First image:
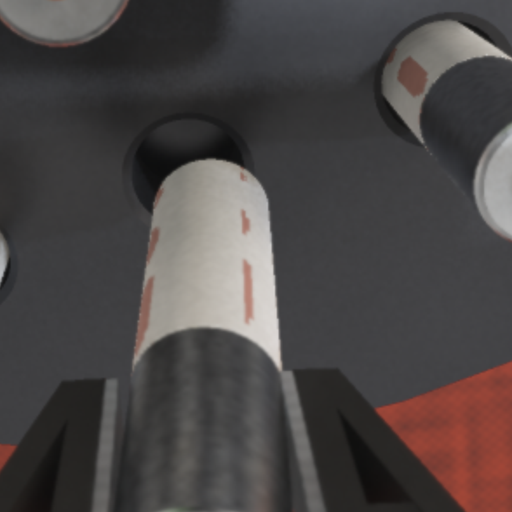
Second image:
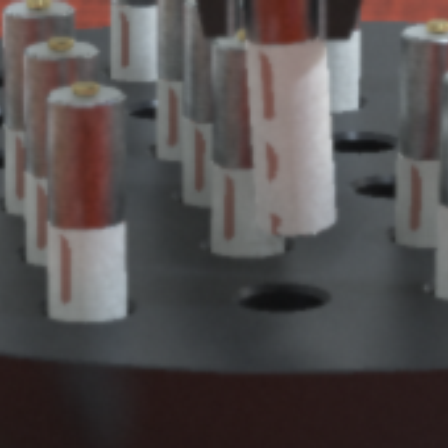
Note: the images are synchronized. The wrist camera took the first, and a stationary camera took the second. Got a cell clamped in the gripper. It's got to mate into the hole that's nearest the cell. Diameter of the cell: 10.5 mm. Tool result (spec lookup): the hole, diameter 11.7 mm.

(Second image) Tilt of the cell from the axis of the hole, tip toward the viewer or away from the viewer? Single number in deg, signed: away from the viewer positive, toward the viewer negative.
6

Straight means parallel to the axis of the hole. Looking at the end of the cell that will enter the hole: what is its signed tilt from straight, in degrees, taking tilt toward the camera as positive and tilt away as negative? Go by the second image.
-6°

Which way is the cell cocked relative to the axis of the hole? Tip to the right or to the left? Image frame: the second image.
Right

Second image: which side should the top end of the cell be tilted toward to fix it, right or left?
right

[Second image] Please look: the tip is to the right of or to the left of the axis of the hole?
Right

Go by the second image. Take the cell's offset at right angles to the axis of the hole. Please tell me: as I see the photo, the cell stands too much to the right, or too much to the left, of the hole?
Too much to the right

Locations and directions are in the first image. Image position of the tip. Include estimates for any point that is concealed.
(210, 209)

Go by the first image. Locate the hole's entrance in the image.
(188, 176)

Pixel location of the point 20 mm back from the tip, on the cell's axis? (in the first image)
(207, 332)

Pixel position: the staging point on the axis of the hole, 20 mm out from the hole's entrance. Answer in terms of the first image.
(193, 254)

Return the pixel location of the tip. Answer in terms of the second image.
(296, 223)

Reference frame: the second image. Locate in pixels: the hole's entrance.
(281, 297)

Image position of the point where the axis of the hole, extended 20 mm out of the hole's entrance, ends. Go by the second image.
(283, 153)

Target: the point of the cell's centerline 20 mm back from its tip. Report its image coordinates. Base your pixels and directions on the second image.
(288, 81)

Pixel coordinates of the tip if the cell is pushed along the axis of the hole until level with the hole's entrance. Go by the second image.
(295, 297)

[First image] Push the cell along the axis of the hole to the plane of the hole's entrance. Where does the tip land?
(206, 173)

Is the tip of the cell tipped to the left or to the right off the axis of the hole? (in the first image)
Right

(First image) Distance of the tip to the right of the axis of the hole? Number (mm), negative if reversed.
1.9
